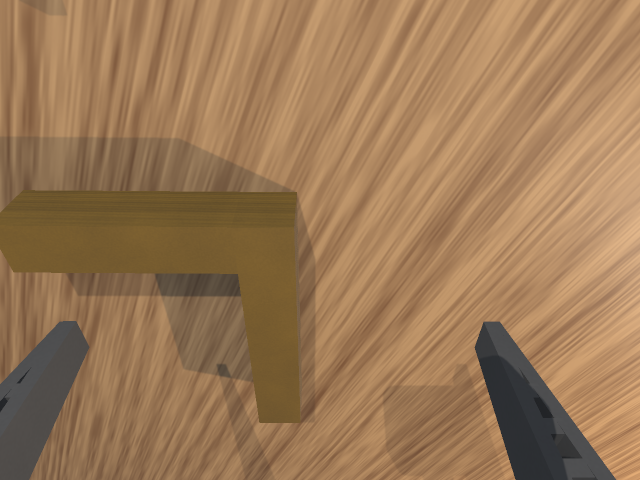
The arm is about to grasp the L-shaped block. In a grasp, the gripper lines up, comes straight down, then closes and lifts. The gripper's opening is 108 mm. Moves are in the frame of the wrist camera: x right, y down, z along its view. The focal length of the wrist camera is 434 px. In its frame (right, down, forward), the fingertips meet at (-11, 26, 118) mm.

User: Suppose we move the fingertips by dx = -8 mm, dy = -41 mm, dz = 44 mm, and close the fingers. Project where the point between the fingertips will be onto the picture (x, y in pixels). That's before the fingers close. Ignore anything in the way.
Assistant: (270, 199)

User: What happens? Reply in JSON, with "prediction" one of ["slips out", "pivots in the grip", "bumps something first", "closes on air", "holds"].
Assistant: {"prediction": "bumps something first"}

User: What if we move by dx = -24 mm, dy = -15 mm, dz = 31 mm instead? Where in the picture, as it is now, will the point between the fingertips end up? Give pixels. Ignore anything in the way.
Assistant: (218, 271)

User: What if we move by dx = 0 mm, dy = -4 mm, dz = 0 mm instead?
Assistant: (281, 318)

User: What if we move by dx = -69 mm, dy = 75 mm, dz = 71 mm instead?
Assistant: (137, 470)
